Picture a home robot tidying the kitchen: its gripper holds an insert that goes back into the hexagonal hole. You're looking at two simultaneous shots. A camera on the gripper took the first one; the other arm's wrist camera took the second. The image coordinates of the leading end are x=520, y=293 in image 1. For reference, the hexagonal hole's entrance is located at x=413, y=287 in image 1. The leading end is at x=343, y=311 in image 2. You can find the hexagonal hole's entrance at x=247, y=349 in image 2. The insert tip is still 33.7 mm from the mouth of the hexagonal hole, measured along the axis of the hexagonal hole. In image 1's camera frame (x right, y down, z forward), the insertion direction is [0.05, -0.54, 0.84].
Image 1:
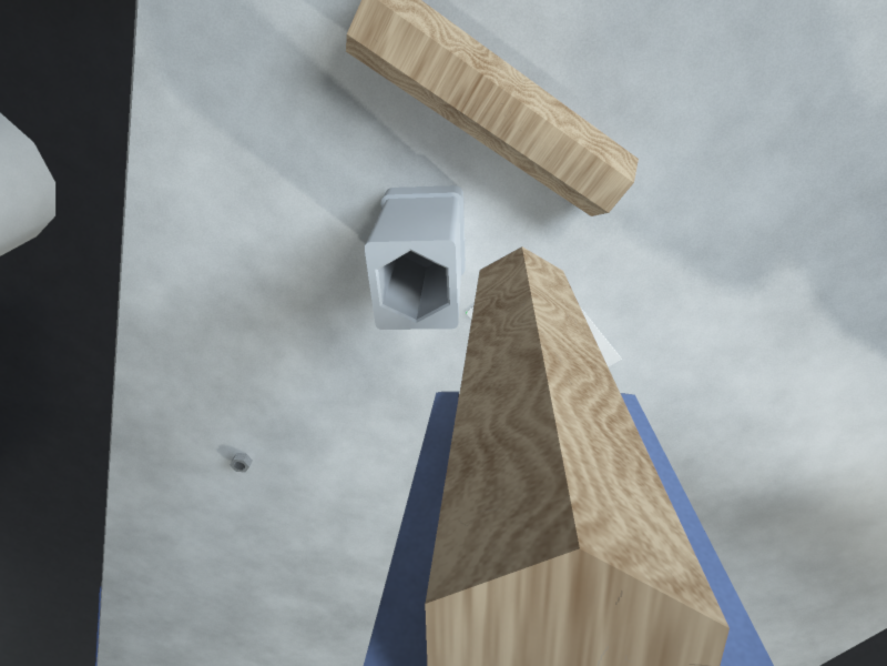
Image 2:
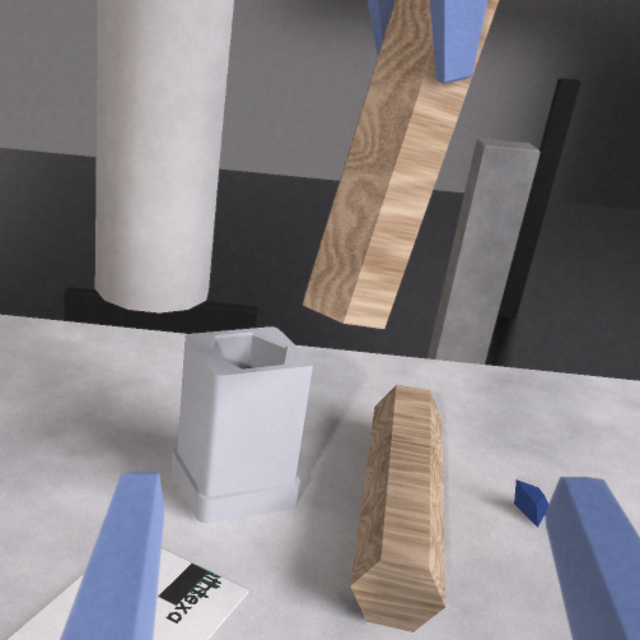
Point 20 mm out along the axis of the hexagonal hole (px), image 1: x=408, y=311
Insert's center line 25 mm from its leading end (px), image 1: x=522, y=316
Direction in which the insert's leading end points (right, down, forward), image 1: [0.11, -0.36, 0.93]
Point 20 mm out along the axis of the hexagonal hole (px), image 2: x=253, y=303
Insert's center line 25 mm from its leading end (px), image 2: x=366, y=241
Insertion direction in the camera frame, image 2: [-0.08, 0.88, 0.47]
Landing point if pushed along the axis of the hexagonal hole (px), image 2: x=329, y=396
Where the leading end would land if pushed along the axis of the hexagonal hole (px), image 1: x=513, y=253
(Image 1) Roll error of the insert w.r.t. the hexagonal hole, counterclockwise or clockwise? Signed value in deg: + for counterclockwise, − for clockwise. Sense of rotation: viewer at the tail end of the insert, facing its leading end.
-1
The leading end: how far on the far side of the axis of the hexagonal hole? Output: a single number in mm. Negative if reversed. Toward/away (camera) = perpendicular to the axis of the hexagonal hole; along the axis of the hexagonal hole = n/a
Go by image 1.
-18
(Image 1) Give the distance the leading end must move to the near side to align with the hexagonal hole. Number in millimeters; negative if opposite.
-18
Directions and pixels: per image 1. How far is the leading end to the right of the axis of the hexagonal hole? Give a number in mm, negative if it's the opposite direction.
41
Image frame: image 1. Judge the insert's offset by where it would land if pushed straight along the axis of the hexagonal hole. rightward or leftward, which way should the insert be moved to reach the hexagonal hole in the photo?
leftward
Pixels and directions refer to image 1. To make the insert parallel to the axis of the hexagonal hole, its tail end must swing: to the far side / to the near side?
Far side
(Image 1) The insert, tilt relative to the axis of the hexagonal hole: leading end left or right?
Right
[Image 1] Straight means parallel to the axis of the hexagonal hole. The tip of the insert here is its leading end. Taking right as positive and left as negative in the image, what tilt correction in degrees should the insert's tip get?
-3°
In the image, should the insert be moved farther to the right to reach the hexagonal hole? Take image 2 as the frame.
No
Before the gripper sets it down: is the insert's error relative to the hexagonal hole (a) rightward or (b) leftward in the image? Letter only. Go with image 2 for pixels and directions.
a
